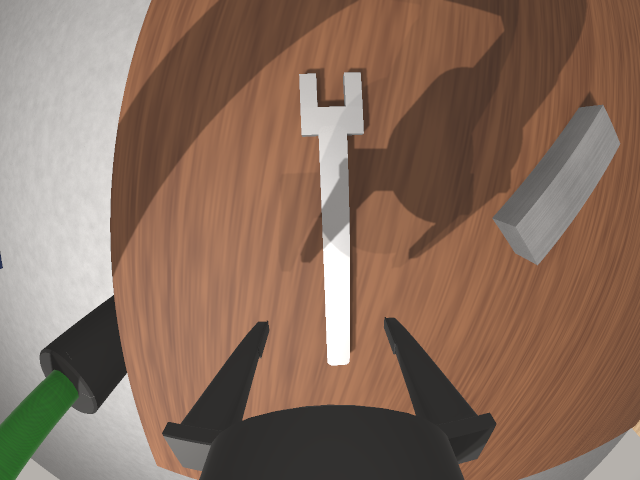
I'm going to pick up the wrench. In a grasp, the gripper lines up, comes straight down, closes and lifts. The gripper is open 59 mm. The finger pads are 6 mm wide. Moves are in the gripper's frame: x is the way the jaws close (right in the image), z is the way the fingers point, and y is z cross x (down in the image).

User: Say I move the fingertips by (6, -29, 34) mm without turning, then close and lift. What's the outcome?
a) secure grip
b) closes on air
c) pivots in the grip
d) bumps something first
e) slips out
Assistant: a

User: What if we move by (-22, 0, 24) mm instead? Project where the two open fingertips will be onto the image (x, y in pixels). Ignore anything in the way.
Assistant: (239, 304) and (338, 303)

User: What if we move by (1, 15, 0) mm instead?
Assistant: (274, 348) and (384, 345)

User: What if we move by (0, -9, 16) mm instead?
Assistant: (271, 296) and (379, 293)

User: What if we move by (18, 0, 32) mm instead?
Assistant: (306, 298) and (401, 293)

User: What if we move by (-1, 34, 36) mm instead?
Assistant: (281, 340) and (368, 337)
